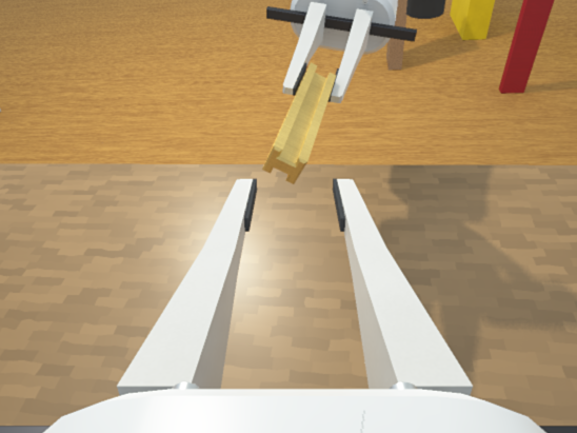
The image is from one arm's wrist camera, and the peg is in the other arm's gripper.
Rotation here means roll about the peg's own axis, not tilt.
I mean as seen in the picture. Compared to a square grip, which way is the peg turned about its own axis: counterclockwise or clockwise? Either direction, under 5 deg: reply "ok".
Clockwise
